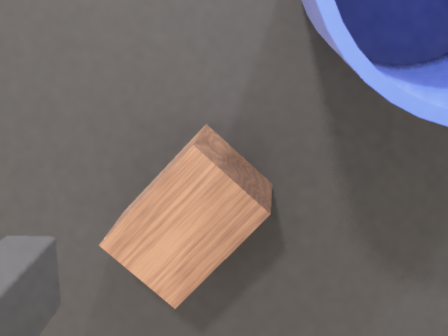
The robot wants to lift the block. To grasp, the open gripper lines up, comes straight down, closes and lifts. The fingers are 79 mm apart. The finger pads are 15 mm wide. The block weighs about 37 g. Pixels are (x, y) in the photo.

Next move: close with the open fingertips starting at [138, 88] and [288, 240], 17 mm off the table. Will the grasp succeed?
Yes
